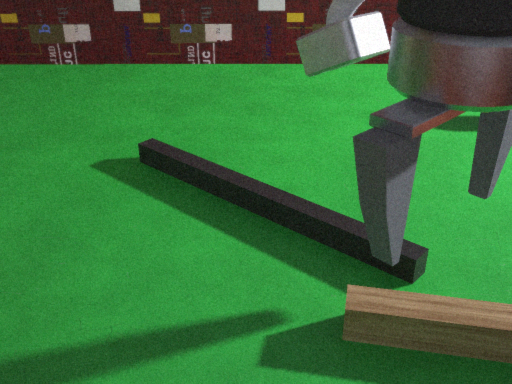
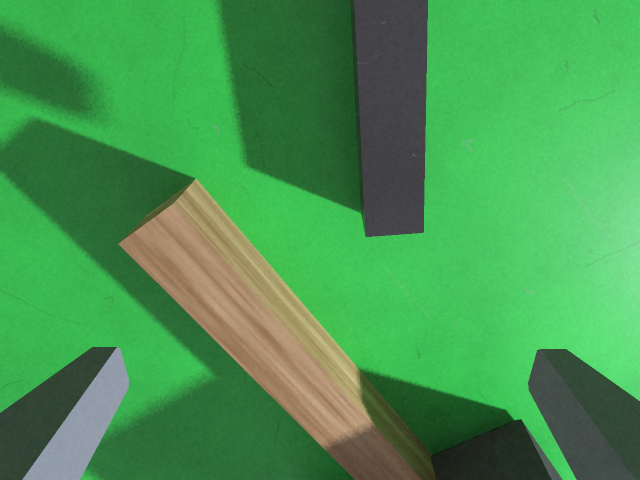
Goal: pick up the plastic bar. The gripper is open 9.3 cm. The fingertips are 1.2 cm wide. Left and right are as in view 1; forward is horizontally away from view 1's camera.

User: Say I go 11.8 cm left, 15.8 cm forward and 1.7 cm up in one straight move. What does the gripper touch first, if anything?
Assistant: Nothing
